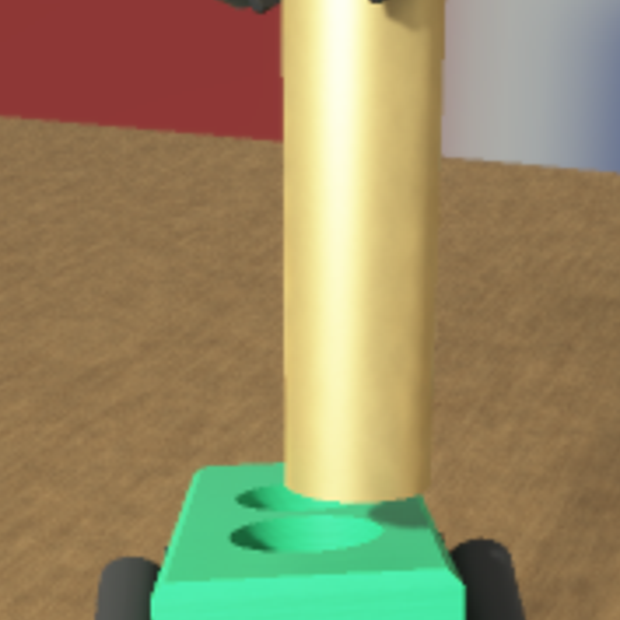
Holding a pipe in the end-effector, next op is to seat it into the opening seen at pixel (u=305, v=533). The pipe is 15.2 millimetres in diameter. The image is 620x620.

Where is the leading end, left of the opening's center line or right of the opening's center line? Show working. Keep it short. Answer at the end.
Leading end at (357, 482), opening at (305, 533)
Gap along the axis ≈ 6.4 mm
Pushed straight in, it lands at (360, 541)
Its miss has a component of 54.0 px right
Scale that way ≈ 9.27 px/mm
Offset = 54.0 / 9.27 = 5.8 mm
Answer: Right
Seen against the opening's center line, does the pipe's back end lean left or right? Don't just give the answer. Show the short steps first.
Leading end at (357, 482)
30 mm back along its center line: (361, 184)
If it were straight, that would be at (346, 184)
The difference has a component of 15.1 px right
At about 10.2 px/mm, that's 15.1 / 10.2 = 1.5 mm
Its back end leans asin(1.5 / 30) = 3° that way, so its leading end points left
Answer: Right
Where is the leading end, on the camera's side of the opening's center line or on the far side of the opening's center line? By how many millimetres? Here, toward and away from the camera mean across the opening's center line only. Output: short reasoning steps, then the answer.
Leading end at (357, 482), opening at (305, 533)
Gap along the axis ≈ 6.4 mm
Pushed straight in, it lands at (360, 541)
Its miss has a component of 11.3 px towards the camera
Scale that way ≈ 2.19 px/mm
Offset = 11.3 / 2.19 = 5.2 mm
Answer: 5.2 mm to the camera's side
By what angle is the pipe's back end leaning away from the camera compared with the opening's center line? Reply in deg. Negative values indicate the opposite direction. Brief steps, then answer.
If it were straight, the pipe would be seen about 79° from end-on
It's seen about 75° from end-on
Its back end leans 79 - 75 = 4° towards the camera, so its leading end points away from the camera
Answer: -4
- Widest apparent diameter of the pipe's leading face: 145 px
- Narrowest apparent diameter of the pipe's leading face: 38 px
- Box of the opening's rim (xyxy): [229, 515, 382, 552]
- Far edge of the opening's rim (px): (306, 515)
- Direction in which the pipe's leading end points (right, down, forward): [0.00, 0.94, 0.33]
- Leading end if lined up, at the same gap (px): (302, 475)
